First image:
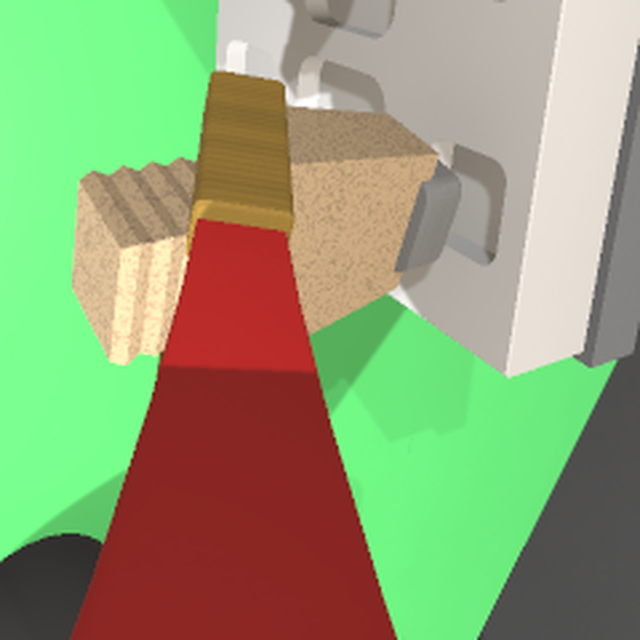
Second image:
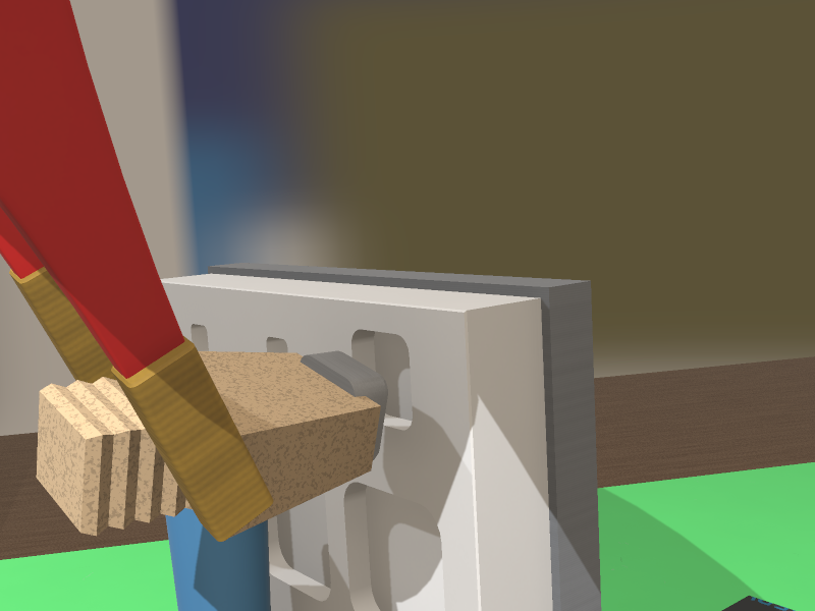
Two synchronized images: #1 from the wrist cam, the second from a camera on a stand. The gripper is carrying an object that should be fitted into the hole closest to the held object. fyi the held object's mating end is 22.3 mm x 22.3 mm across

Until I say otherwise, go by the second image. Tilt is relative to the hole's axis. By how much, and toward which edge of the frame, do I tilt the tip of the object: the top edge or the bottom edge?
2° toward the top edge
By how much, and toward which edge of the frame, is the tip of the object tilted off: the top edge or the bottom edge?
2° toward the bottom edge
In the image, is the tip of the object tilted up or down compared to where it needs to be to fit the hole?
down
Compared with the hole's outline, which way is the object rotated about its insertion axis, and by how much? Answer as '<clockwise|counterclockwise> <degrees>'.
clockwise 15
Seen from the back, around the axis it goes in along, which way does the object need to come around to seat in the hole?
Counterclockwise
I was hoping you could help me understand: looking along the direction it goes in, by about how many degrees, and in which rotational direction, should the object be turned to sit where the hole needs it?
15° counterclockwise
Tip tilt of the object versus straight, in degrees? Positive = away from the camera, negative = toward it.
+2°
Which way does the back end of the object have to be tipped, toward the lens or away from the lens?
Away from the lens
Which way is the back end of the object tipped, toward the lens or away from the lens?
Toward the lens
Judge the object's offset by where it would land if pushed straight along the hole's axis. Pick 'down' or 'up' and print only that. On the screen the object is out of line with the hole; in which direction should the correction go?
up
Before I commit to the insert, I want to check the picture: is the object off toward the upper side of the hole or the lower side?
It's off toward the lower side in the picture.
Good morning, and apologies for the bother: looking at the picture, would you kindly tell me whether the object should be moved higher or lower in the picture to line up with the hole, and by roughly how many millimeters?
Higher, by 4.9 mm
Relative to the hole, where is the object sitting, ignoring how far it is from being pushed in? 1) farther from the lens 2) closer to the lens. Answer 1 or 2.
1
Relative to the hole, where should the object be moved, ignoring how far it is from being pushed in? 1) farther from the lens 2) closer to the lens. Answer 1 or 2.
2
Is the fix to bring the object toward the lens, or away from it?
Toward the lens, 1.4 mm.
